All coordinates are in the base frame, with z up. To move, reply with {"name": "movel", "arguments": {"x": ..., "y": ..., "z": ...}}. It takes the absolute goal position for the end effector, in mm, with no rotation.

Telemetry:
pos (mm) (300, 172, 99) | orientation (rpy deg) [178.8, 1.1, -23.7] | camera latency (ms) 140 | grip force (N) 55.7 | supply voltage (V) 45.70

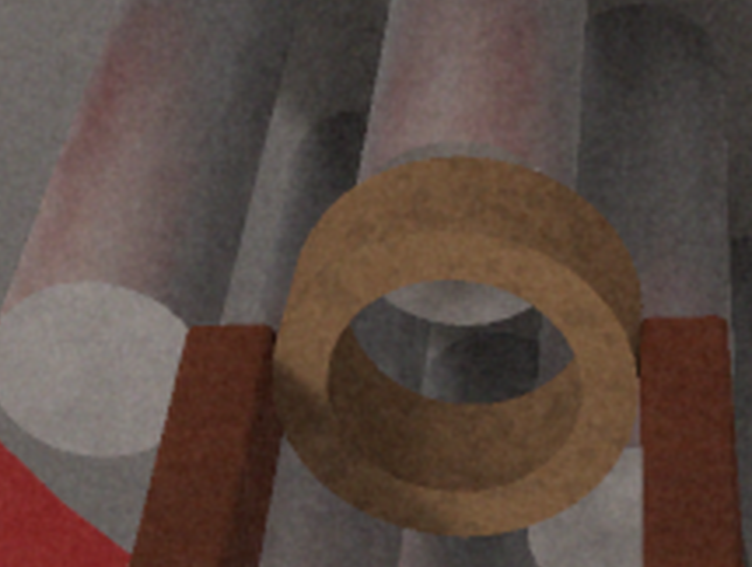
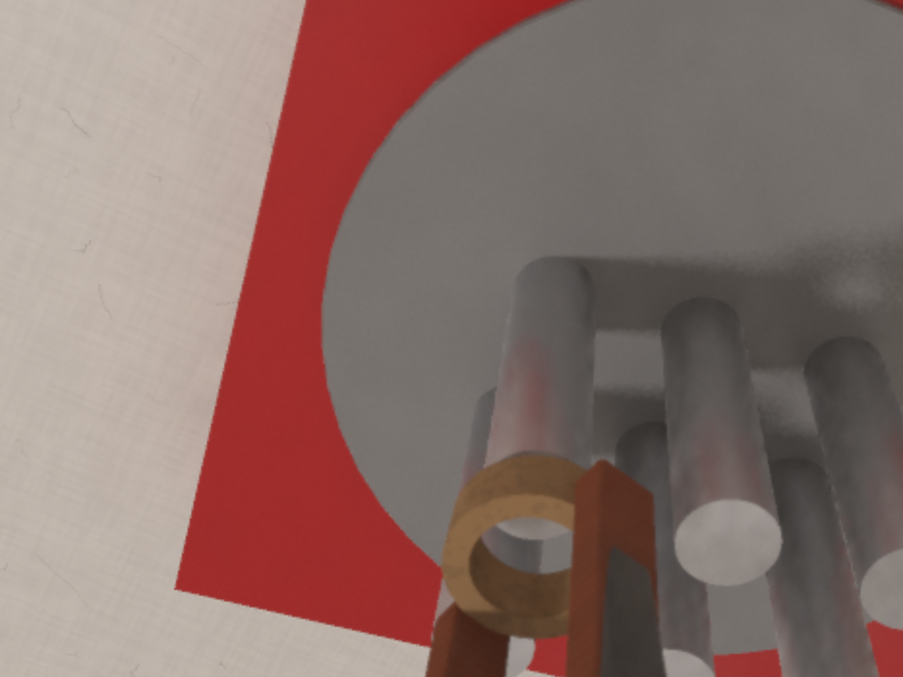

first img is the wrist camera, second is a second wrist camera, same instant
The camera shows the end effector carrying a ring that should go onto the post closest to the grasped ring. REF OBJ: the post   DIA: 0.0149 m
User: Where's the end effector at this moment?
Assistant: (300, 172, 99)
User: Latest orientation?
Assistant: [178.8, 1.1, -23.7]
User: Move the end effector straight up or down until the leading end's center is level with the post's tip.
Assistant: {"name": "movel", "arguments": {"x": 300, "y": 172, "z": 92}}
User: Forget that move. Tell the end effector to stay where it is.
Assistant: {"name": "movel", "arguments": {"x": 300, "y": 172, "z": 99}}
